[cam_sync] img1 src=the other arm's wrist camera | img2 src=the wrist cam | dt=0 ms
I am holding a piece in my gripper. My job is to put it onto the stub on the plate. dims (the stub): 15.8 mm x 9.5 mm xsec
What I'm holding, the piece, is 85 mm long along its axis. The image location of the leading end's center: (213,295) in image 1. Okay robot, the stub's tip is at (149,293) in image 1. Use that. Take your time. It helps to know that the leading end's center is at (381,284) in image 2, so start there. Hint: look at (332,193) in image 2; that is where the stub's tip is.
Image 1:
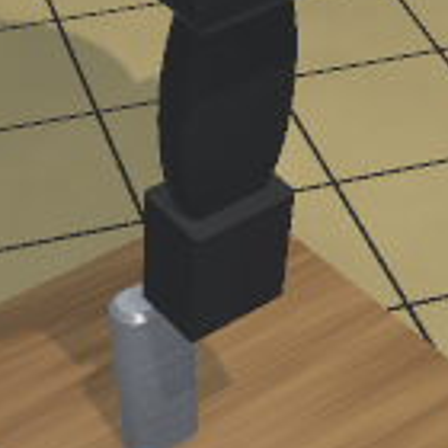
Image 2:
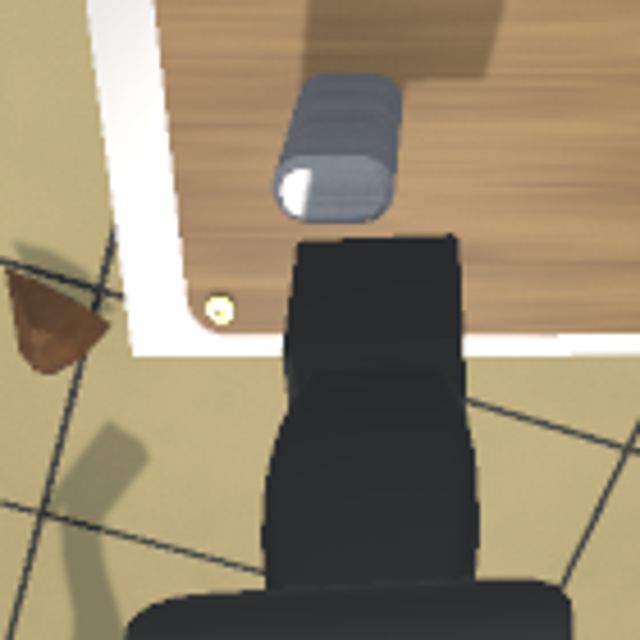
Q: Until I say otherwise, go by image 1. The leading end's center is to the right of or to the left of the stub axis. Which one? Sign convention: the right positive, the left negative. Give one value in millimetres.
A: +11.1

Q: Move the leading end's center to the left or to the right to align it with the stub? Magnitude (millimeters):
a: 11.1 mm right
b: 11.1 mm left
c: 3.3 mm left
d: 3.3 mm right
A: b

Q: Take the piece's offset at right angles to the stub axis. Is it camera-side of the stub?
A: Yes.

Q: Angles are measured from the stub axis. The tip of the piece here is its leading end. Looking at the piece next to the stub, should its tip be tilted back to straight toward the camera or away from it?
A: Its tip should be tilted back toward the camera.

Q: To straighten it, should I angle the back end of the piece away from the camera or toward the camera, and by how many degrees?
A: Away from the camera, 5 degrees

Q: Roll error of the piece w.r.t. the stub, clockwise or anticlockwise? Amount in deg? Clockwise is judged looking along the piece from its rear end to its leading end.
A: anticlockwise, 2°

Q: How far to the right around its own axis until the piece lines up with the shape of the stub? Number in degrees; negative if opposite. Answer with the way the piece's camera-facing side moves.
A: -2

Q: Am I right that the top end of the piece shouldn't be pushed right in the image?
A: Yes
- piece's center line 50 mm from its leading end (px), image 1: (230,57)
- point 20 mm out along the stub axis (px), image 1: (142,203)
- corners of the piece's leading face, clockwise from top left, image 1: (140,295), (233,247), (285,295), (191,345)
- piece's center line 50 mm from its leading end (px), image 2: (370,548)
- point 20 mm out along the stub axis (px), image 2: (319,259)
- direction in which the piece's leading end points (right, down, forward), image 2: [-0.06, -0.58, 0.81]
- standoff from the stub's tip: 3.9 mm
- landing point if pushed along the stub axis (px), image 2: (382,271)
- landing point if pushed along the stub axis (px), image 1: (213,312)
